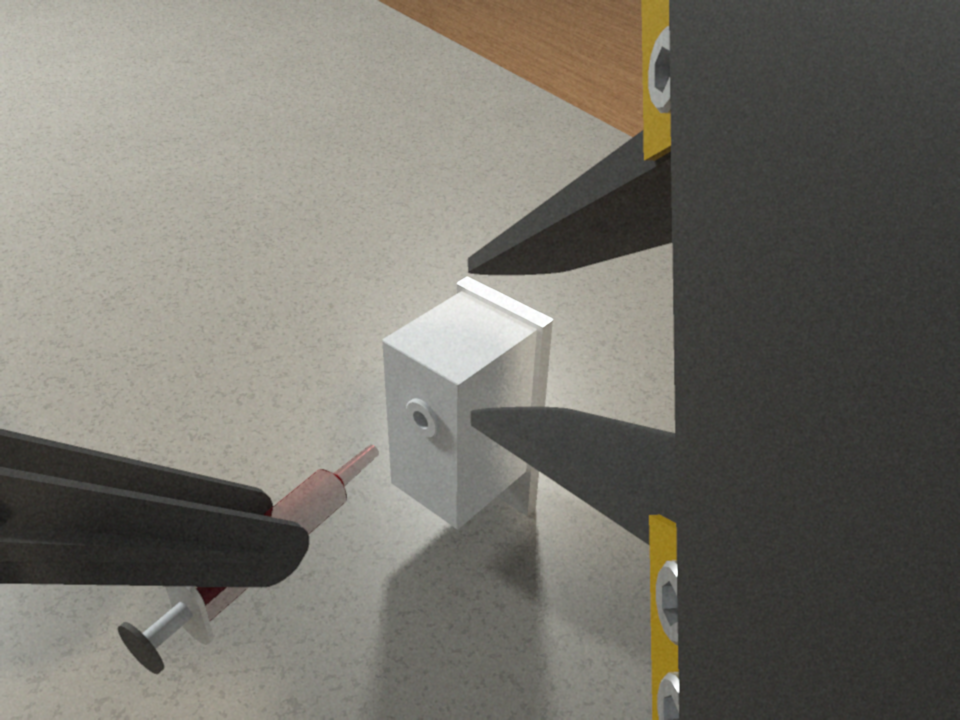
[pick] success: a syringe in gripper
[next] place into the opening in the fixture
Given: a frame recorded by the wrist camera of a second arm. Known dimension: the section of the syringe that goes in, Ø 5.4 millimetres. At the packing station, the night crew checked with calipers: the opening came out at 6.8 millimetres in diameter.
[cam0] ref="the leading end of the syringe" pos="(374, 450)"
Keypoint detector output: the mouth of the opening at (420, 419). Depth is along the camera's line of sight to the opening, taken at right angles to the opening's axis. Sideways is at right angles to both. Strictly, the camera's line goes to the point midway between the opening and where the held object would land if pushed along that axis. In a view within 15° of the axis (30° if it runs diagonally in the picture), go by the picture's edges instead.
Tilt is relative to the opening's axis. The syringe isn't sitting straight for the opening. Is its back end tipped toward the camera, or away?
Toward
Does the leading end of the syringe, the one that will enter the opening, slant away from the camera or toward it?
away
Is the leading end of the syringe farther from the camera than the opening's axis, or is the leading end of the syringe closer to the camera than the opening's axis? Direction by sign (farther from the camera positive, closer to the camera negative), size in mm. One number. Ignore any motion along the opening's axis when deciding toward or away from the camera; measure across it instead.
7
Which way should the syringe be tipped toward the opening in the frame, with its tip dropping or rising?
dropping
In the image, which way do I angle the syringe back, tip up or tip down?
Tip down
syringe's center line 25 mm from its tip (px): (319, 496)
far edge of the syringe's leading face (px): (371, 452)
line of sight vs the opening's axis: 59°
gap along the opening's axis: 16 mm
